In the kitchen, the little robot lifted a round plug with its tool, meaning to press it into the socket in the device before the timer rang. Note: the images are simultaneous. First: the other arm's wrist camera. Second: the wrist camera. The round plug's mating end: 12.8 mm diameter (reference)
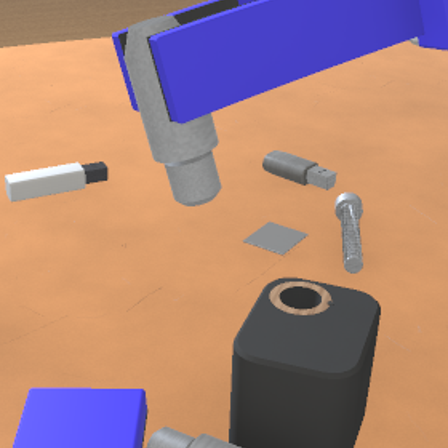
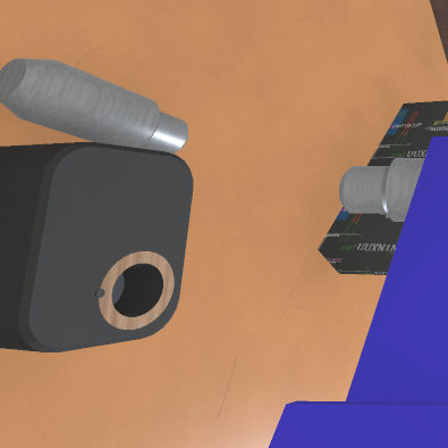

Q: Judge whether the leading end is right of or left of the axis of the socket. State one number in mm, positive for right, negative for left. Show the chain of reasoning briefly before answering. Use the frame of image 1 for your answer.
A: Leading end at (199,199), socket at (300,297)
Gap along the axis ≈ 40.4 mm
Pushed straight in, it lands at (197,326)
Its miss has a component of 101.6 px left
Scale that way ≈ 3.42 px/mm
Offset = 101.6 / 3.42 = 29.7 mm
Answer: -29.7
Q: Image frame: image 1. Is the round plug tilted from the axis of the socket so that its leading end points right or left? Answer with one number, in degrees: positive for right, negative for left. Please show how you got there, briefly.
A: Leading end at (199,199)
30 mm back along its center line: (169,91)
If it were straight, that would be at (202,90)
The difference has a component of 33.2 px left
At about 4.02 px/mm, that's 33.2 / 4.02 = 8.3 mm
Its rear end leans asin(8.3 / 30) = 16° that way, so its leading end points right
Answer: 16
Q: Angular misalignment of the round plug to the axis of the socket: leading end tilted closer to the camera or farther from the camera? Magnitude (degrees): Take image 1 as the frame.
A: Closer, 4°
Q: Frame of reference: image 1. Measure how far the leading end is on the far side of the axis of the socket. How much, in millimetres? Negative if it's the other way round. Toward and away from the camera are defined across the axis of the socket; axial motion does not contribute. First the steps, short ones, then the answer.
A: Image 1: leading end at (199,199), socket at (300,297)
Image 2: leading end at (345,189), socket at (138,289)
Let g be the gap along the axis, d the offset away from image 1's camera, and s the offset to the right in image 1
s ≈ -29.7 mm
In image 1 it looks 23.3 mm out along the axis: 0.85 g + 0.53 d + 0.03 s = 23.3
In image 2 it looks -28.6 mm across the axis (down is positive): 0.92 d + 0.39 s = -28.6
Solving: g = 40.0 mm, d = -18.5 mm
Answer: -18.5
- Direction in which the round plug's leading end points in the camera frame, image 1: [0.23, 0.84, 0.49]
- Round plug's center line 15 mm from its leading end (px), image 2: (400,189)
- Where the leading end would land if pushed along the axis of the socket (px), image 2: (230,191)
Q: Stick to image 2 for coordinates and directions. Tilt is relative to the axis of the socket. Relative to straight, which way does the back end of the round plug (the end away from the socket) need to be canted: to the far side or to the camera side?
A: Camera side
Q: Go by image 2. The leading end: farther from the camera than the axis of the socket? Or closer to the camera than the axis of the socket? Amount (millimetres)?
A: Farther, 23.3 mm
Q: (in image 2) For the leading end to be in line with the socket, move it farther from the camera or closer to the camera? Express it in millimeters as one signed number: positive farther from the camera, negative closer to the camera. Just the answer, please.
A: -23.3
